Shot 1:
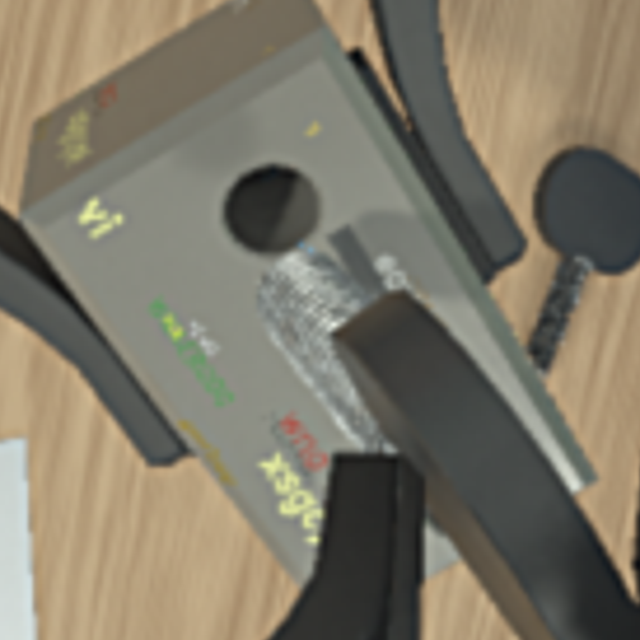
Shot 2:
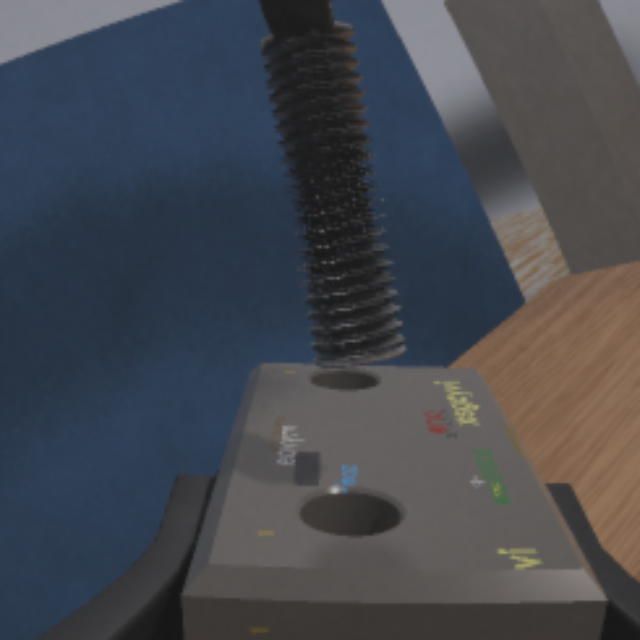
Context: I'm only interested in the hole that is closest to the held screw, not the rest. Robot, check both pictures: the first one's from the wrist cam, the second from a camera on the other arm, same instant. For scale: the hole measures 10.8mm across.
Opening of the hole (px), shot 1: [272, 211]
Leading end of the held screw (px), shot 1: [299, 293]
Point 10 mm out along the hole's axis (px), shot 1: [282, 246]
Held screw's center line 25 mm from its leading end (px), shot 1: [394, 403]
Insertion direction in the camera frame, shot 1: [-0.19, -0.39, 0.90]
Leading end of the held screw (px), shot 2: [360, 357]
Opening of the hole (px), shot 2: [350, 509]
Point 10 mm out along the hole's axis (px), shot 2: [354, 422]
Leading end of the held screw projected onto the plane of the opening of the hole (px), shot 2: [354, 497]
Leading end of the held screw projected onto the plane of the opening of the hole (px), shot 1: [282, 234]
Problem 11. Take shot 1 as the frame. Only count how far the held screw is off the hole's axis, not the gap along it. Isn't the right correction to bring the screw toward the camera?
Yes
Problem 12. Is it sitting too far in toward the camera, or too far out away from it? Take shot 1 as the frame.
Too far out away from it
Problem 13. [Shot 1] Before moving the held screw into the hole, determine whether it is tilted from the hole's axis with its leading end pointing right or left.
Left
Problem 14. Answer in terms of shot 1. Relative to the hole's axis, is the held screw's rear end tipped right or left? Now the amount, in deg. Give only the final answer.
12° right
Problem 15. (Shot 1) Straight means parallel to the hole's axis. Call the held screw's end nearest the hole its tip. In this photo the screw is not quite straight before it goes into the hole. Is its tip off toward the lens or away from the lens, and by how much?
Toward the lens, 3°
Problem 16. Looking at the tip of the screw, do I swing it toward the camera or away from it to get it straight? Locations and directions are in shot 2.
Away
